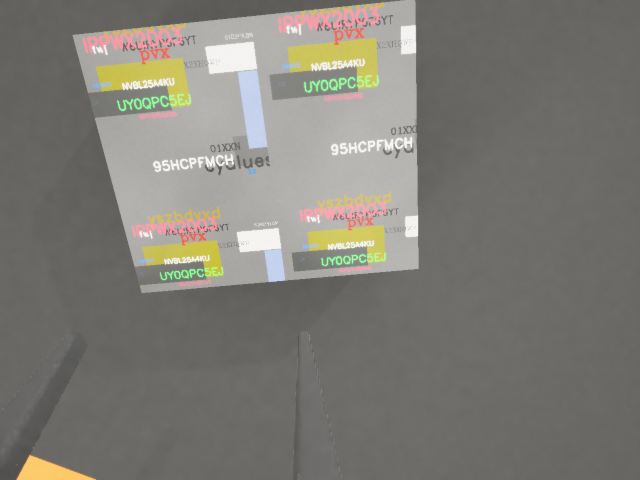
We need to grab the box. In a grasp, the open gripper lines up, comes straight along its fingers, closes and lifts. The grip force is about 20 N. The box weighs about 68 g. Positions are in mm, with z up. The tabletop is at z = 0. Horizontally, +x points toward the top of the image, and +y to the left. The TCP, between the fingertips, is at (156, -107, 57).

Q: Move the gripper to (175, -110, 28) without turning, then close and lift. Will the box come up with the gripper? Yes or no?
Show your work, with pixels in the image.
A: Open fingertips: (128, 242) and (309, 241)
Their height above the table: 28 mm
Way in: a finger hits the box at (309, 278).
Answer: No
